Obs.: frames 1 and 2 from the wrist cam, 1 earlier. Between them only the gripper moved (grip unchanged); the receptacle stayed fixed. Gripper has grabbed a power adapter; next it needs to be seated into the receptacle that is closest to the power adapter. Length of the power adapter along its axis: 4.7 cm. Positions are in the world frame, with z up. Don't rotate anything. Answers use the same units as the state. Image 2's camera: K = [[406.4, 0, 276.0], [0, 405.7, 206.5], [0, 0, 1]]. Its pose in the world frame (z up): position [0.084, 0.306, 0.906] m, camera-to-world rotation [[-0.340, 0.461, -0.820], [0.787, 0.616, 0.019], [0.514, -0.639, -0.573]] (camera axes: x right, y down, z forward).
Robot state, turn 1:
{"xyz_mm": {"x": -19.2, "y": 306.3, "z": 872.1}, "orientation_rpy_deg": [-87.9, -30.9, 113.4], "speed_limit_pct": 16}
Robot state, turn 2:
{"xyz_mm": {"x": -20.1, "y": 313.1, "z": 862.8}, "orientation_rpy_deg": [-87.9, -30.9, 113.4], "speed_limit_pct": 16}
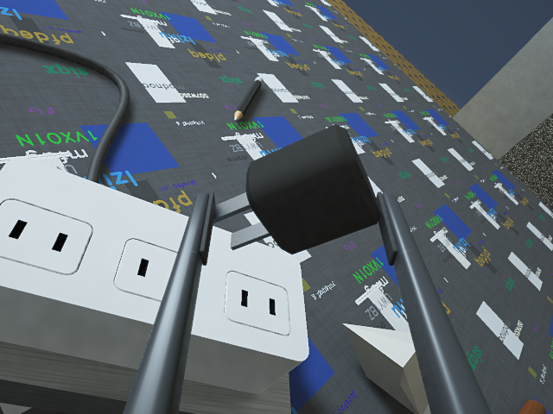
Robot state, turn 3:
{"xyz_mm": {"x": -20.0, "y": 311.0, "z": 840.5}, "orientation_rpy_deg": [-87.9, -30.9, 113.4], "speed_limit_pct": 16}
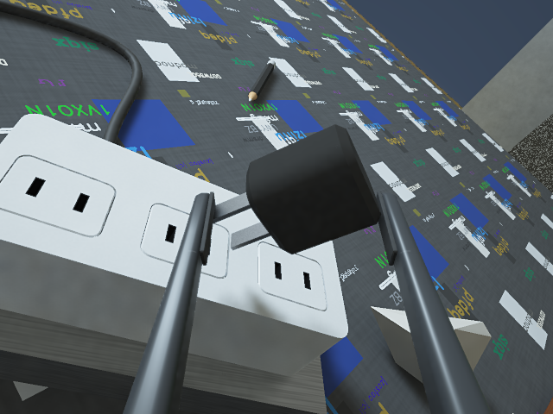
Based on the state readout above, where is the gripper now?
{"x": -20.0, "y": 311.0, "z": 840.5}
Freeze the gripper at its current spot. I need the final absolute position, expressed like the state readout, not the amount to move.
{"x": -20.0, "y": 311.0, "z": 840.5}
